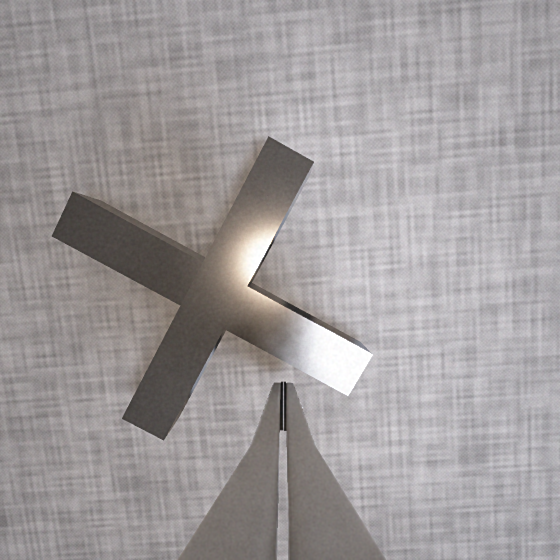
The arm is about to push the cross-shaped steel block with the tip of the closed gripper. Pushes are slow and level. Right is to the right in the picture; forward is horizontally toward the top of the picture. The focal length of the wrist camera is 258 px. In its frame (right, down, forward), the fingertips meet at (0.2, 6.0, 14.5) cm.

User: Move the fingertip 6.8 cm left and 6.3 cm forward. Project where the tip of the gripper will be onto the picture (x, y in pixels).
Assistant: (159, 275)

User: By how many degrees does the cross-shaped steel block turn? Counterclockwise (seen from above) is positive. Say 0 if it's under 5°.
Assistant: -25

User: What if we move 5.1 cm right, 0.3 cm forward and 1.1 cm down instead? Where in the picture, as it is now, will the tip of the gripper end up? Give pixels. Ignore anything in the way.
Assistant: (368, 373)

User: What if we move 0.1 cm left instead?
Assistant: (280, 386)

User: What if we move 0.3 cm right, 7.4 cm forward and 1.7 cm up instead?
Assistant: (290, 253)

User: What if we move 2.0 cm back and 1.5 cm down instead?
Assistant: (282, 405)

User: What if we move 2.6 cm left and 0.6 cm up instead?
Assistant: (235, 391)

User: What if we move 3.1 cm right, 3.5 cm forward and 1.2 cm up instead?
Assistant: (345, 331)
